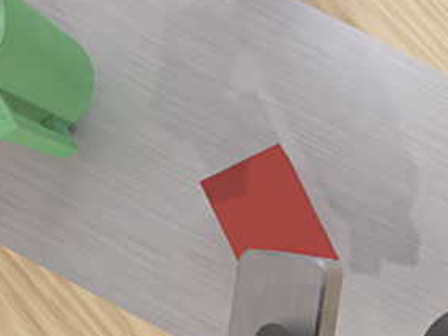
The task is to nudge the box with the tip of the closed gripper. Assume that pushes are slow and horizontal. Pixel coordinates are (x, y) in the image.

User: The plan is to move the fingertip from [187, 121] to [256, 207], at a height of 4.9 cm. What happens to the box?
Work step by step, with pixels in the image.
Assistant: In the image, it goes mostly down.
The center of mass is at [274, 223]. Projected to the push's height, it's at [269, 221].
The push's line passes through the center of mass.
Pushing down, through the center of mass, slides it with almost no turn.
Answer: It slides along with almost no turn.
